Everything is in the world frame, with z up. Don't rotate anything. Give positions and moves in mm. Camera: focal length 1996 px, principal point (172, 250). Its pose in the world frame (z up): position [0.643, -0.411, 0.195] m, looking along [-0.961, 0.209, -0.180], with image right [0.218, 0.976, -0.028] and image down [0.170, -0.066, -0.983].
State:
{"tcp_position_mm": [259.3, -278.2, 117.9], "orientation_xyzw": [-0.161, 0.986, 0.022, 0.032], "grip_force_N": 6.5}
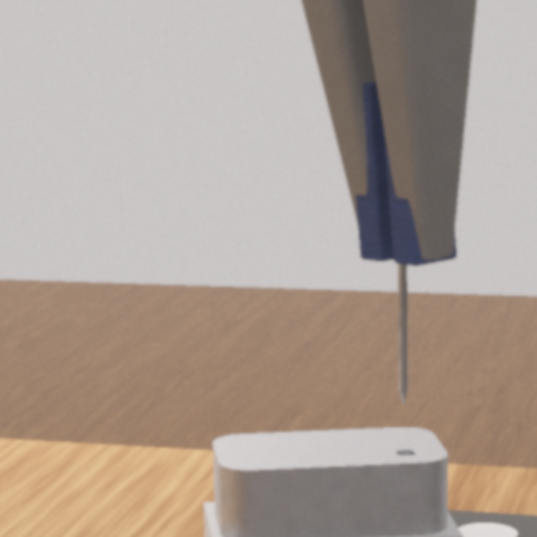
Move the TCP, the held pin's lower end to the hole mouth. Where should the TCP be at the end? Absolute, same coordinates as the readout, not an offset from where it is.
[260.0, -277.9, 107.5]
